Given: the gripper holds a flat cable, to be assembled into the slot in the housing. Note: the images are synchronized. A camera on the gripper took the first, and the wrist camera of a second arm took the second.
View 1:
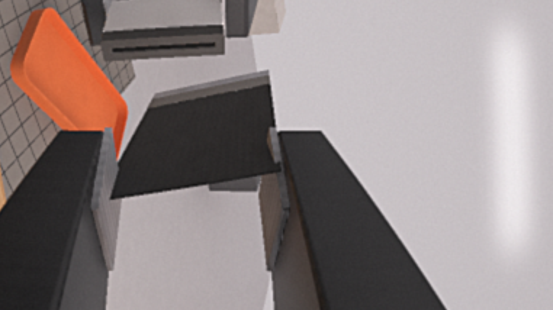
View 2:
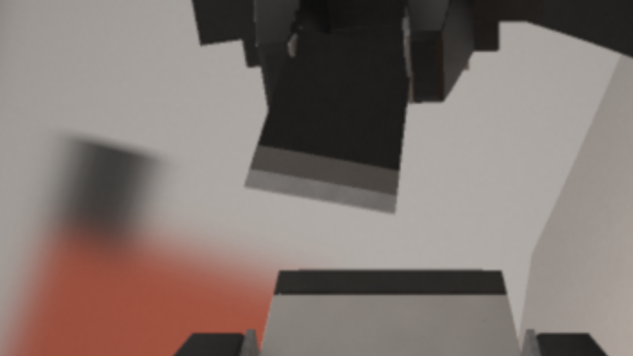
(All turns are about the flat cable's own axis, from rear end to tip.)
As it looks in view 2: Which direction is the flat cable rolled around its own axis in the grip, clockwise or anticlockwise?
Clockwise
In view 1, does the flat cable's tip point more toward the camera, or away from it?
Away
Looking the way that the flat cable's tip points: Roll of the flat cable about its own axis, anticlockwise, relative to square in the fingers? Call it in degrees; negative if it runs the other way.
+15
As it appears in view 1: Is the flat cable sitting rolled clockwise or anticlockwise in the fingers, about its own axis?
Anticlockwise
